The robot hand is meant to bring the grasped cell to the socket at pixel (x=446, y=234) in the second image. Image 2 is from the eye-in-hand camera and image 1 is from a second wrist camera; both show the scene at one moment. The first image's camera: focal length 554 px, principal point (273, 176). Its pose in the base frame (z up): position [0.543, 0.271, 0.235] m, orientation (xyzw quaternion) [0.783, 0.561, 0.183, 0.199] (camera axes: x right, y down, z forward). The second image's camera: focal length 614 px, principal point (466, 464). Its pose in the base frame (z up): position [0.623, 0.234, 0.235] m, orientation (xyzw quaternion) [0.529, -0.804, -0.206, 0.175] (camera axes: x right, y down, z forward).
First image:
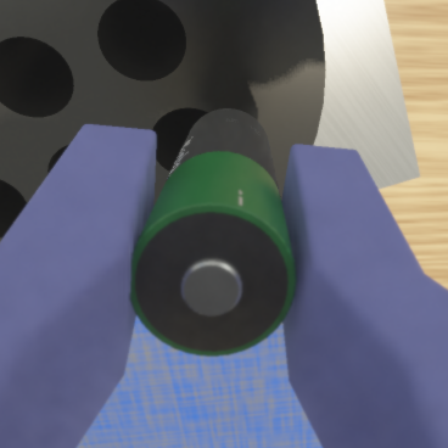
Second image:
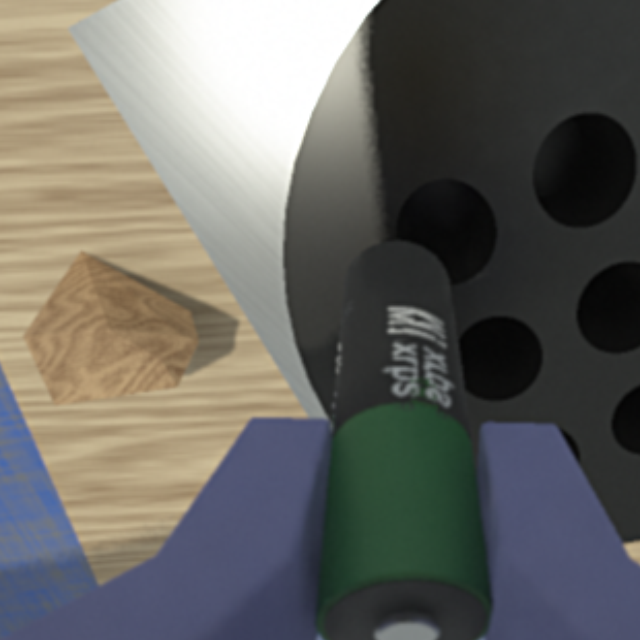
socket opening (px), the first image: (189, 143)
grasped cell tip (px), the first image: (228, 149)
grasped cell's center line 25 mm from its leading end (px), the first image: (224, 181)
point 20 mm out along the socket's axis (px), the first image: (183, 187)
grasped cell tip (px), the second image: (397, 289)
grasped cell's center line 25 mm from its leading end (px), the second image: (399, 379)
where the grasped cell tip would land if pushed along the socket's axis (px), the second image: (399, 269)
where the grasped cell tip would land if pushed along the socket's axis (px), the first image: (228, 121)

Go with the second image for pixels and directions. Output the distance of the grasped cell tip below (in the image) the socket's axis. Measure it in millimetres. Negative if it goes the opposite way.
+6.4

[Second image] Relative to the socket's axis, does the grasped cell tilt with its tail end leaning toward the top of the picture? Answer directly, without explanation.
no

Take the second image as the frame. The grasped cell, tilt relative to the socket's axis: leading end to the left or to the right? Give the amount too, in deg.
2° left

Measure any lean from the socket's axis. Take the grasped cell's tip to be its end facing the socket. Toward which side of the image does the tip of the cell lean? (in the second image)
Left

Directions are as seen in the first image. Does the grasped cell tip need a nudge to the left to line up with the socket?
yes

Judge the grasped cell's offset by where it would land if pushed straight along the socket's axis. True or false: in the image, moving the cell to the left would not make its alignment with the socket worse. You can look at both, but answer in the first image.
True
